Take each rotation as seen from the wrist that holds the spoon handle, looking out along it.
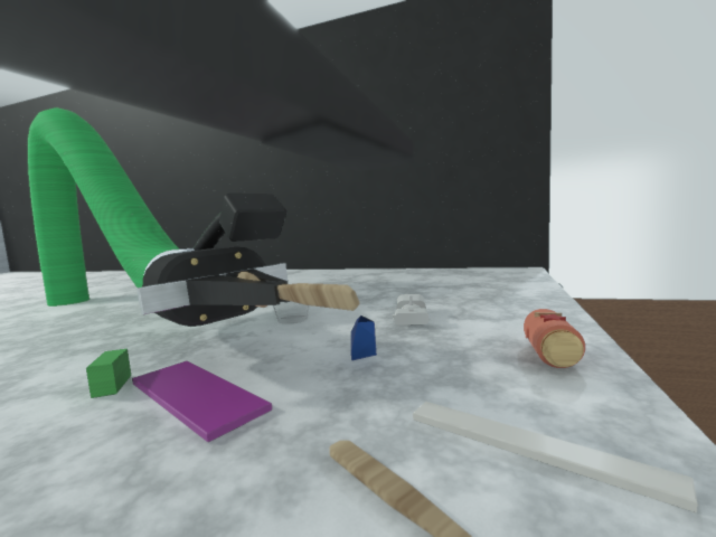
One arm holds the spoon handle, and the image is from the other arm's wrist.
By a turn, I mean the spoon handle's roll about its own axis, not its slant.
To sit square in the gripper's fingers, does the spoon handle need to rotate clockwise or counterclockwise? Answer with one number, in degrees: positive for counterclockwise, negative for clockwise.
18
